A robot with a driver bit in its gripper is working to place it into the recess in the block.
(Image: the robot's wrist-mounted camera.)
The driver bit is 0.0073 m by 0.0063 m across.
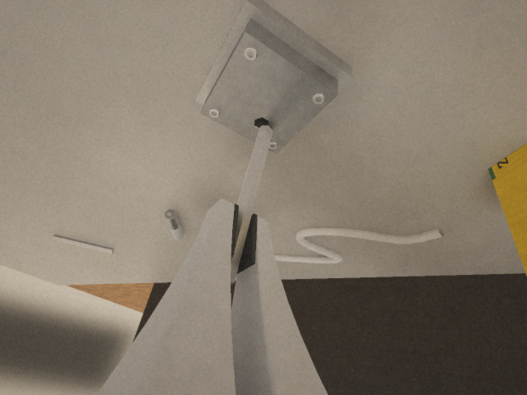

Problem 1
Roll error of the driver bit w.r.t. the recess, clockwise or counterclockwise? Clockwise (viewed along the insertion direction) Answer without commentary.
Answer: clockwise
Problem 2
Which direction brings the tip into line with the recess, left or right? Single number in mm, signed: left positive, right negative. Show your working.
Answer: Tip at (265, 130), recess at (261, 124)
Gap along the axis ≈ 1.8 mm
Pushed straight in, it lands at (266, 127)
Its miss has a component of 5.2 px right
Scale that way ≈ 2.08 px/mm
Offset = 5.2 / 2.08 = 2.5 mm
Answer: 2.5
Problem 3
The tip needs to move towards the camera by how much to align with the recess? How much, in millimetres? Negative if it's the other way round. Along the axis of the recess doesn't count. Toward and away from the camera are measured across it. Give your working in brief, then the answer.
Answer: Tip at (265, 130), recess at (261, 124)
Gap along the axis ≈ 1.8 mm
Pushed straight in, it lands at (266, 127)
Its miss has a component of 2.2 px away from the camera
Scale that way ≈ 1.56 px/mm
Offset = 2.2 / 1.56 = 1.4 mm
Answer: 1.4
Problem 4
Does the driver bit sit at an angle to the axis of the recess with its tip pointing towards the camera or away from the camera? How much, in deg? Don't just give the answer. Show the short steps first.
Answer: Tip at (265, 130)
50 mm back along its center line: (241, 220)
If it were straight, that would be at (247, 219)
The difference has a component of 1.8 px away from the camera
At about 1.22 px/mm, that's 1.8 / 1.22 = 1.5 mm
Its tail end leans asin(1.5 / 50) = 2° that way, so its tip points towards the camera
Answer: towards, 2°
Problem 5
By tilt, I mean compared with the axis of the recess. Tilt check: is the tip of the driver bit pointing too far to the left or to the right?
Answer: right
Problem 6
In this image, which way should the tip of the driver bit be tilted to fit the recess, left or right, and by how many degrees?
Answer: Left, 2 degrees
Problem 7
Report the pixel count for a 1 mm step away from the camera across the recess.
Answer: 1.6
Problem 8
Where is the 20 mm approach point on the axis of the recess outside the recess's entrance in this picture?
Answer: (254, 155)
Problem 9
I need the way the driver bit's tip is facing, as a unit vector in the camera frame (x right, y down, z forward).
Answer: [0.20, -0.83, 0.53]
